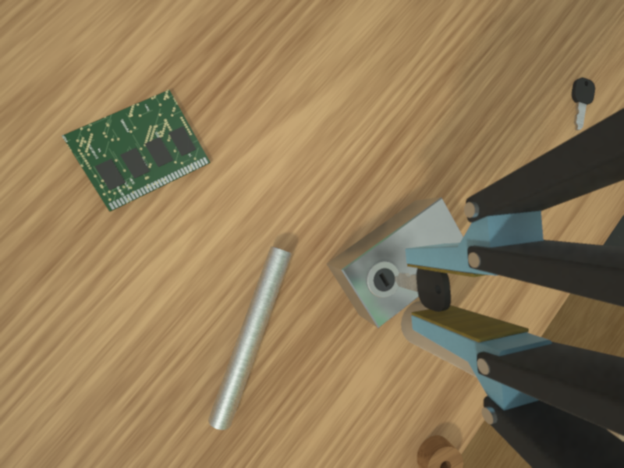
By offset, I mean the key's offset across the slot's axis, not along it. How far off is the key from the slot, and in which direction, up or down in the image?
3.0 mm up

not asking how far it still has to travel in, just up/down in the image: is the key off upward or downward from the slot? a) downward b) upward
b

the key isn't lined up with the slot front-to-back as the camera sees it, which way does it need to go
back, away from the camera

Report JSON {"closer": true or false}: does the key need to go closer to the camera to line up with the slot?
{"closer": false}

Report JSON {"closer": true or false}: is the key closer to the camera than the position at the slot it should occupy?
{"closer": true}

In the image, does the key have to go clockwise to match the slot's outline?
No.

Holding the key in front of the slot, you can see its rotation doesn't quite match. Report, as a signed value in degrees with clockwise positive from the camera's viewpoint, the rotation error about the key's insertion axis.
+28 degrees

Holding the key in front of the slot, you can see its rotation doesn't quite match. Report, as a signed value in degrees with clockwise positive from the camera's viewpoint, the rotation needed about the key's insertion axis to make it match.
-28 degrees

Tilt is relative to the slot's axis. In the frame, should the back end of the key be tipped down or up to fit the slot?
down

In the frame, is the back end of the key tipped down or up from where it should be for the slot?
up

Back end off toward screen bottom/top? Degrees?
Toward screen top, 2°
